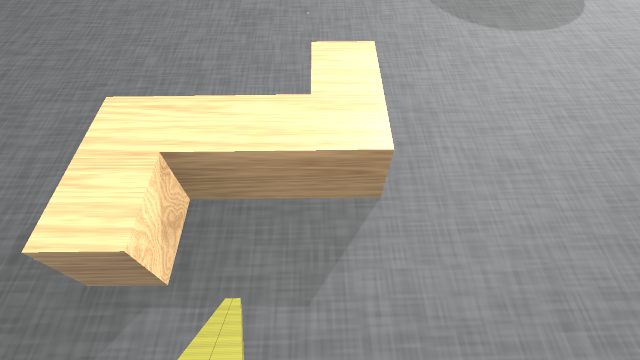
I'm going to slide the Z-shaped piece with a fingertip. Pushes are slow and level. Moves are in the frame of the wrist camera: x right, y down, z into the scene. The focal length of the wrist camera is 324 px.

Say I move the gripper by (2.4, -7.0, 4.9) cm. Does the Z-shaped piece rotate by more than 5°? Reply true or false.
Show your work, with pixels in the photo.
The push goes from (234, 303) to (308, 125).
In the photo, it goes mostly up.
The center of mass is at (248, 148). Projected to the push's height, it's at (253, 165).
The push's line passes right of the center of mass.
Pushing up, right of the center of mass, turns it counterclockwise.
Answer: true
